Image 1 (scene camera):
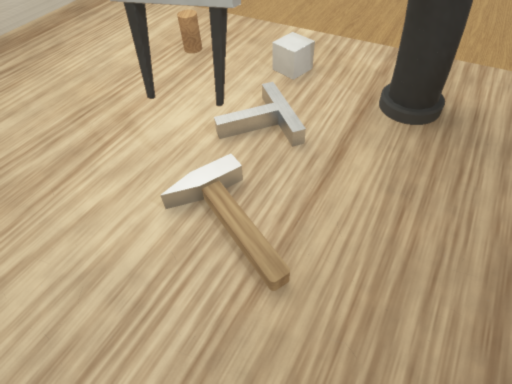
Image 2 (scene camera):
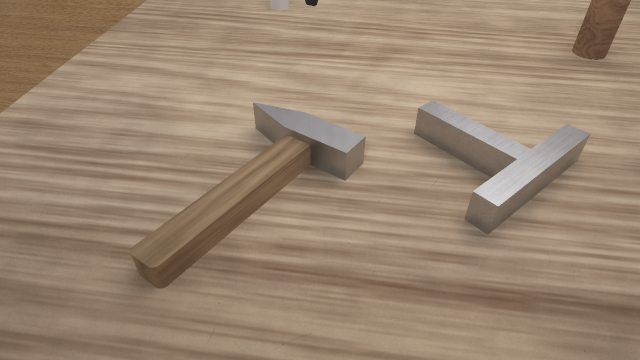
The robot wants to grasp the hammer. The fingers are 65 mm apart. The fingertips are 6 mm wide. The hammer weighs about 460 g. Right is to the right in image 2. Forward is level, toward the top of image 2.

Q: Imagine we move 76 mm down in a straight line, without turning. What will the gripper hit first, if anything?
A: Nothing
